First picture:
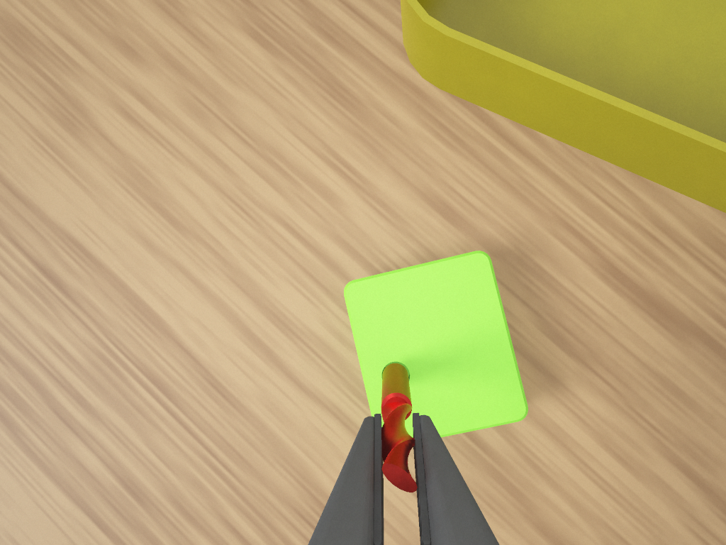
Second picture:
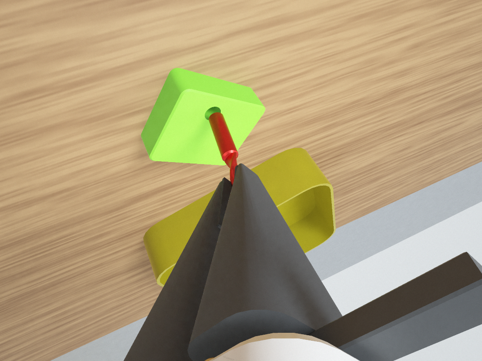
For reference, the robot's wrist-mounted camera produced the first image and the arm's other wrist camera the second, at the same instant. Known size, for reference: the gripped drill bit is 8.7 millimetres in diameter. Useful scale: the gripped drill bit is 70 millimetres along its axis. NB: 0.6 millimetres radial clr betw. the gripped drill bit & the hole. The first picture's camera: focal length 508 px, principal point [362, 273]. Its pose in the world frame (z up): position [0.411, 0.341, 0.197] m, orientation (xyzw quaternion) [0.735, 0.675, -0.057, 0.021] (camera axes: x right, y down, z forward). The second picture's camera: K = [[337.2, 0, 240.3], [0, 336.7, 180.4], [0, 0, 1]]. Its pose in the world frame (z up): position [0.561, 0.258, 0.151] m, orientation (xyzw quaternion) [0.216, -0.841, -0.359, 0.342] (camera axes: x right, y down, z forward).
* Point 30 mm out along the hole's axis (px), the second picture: [234, 151]
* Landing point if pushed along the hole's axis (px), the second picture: [213, 114]
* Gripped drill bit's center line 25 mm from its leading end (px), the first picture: [396, 400]
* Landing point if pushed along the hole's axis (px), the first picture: [395, 373]
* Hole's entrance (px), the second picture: [212, 113]
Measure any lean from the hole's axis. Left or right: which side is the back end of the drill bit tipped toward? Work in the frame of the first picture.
Right
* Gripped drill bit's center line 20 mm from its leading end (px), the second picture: [224, 142]
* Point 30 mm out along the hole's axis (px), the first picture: [390, 392]
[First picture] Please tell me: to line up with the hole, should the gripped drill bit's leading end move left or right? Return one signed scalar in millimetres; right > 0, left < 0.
0
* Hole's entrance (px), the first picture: [395, 375]
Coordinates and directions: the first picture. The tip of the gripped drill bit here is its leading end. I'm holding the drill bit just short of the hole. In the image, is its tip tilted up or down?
Up
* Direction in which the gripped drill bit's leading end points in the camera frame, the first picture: [0.05, -0.10, 0.99]
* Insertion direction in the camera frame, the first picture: [0.11, 0.05, 0.99]
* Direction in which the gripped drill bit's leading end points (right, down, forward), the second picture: [-0.28, -0.76, 0.59]
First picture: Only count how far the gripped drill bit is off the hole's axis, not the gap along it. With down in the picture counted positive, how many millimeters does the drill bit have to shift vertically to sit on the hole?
1 mm
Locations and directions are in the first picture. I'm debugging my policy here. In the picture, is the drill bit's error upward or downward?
Upward
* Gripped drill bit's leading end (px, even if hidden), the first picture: [395, 374]
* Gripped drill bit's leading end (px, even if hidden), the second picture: [215, 117]
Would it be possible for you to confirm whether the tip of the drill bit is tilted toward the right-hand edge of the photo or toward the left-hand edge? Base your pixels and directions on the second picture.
It is tilted toward the right-hand edge.
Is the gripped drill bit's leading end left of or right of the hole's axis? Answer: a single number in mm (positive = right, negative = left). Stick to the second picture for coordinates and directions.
0
